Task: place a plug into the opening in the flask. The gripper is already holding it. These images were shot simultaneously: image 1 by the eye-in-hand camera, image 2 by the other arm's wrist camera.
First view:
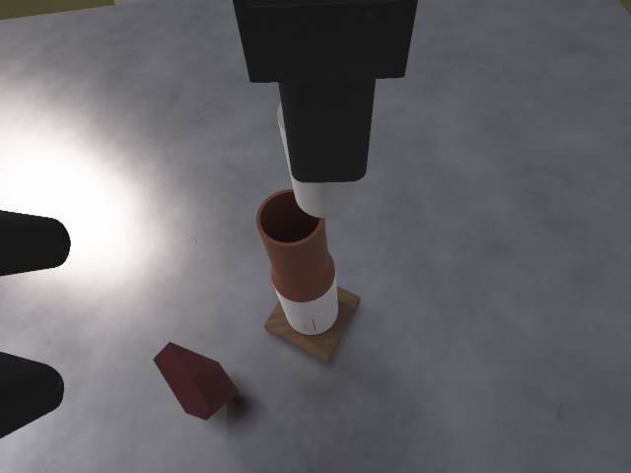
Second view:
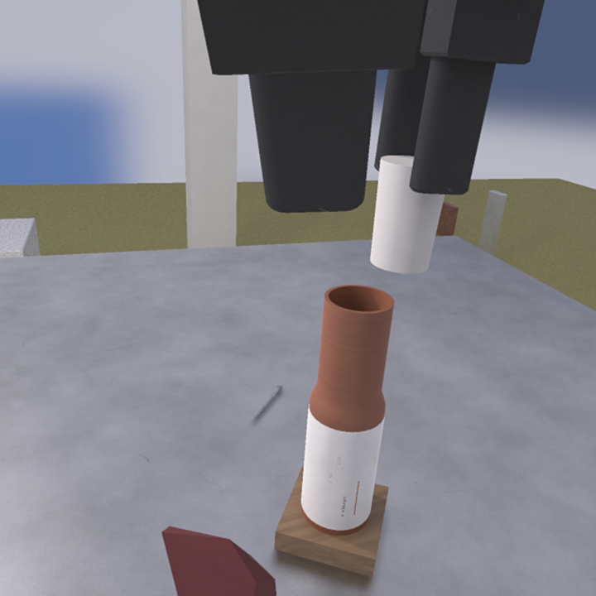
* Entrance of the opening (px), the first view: (290, 216)
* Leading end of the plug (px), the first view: (325, 192)
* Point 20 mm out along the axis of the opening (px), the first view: (283, 189)
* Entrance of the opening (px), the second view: (359, 298)
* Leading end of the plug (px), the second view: (398, 263)
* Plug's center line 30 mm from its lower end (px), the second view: (410, 195)
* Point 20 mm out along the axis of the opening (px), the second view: (364, 255)
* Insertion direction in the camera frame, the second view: [-0.06, 0.91, 0.41]
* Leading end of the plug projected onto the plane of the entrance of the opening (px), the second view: (394, 296)
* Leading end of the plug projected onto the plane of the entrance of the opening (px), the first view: (327, 213)
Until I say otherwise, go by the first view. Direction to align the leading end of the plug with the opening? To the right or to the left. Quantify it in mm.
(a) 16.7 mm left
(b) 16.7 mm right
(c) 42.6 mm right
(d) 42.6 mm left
a
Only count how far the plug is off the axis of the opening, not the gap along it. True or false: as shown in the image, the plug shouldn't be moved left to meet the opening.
False
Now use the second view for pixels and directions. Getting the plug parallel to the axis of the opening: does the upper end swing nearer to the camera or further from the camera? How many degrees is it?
0°
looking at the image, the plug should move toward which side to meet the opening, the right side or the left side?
the left side
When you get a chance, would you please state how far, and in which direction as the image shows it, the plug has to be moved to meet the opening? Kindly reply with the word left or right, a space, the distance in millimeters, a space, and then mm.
left 15.2 mm
